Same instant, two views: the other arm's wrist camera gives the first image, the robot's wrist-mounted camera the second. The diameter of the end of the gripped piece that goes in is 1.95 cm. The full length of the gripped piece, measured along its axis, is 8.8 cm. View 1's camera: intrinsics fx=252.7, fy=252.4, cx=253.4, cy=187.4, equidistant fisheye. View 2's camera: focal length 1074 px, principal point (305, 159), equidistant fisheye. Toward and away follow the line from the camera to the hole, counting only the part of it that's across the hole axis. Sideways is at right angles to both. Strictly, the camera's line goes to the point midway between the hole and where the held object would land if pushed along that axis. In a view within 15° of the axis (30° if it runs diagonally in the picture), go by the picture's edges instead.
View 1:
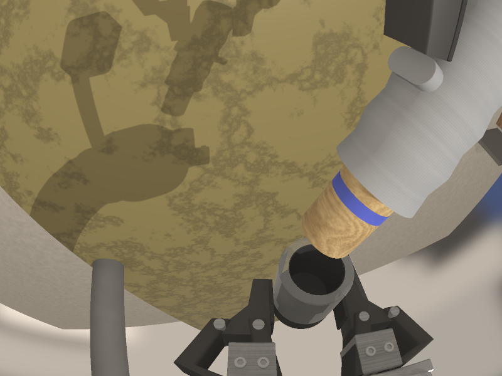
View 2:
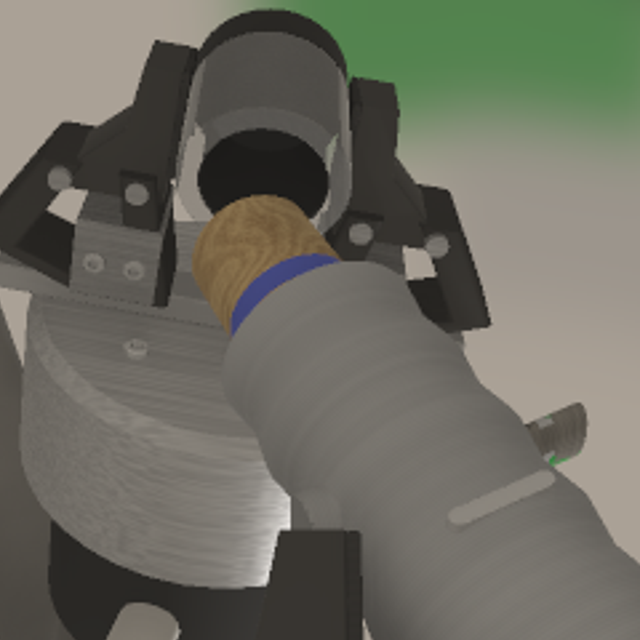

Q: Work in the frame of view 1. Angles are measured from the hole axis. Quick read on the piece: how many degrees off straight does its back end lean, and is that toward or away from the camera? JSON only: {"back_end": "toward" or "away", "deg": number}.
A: {"back_end": "away", "deg": 19}

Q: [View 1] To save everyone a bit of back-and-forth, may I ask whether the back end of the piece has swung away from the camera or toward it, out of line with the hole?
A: Away

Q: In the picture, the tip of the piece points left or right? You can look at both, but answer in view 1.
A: left

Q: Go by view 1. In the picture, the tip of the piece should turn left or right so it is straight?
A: right

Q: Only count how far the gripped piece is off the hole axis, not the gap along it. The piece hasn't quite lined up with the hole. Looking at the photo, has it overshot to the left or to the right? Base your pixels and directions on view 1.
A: It has overshot to the left.

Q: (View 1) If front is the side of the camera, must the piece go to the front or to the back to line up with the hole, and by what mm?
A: To the front, 1 mm.
